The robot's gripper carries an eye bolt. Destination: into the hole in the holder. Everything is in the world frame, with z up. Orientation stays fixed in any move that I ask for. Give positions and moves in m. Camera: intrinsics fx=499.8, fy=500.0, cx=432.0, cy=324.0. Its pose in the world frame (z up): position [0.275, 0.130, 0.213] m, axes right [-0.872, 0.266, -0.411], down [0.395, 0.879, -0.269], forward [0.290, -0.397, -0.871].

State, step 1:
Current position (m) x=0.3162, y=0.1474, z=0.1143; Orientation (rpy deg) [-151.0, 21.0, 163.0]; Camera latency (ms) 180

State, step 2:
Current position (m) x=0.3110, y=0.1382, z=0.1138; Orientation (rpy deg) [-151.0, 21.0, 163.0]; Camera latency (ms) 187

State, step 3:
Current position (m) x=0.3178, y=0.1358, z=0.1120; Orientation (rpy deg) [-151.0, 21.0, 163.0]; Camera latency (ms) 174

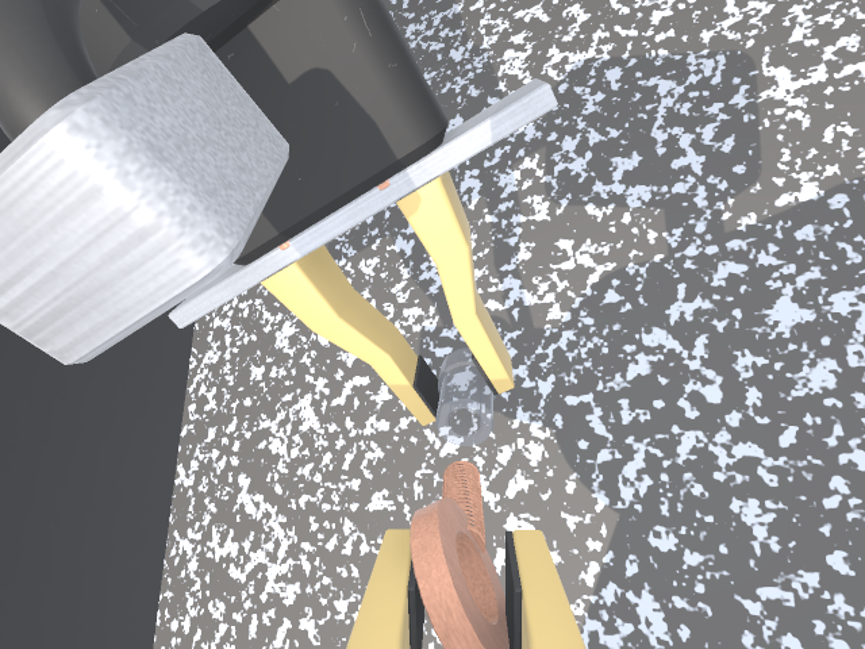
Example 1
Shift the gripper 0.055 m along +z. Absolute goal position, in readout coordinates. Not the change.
x=0.3178, y=0.1358, z=0.1670
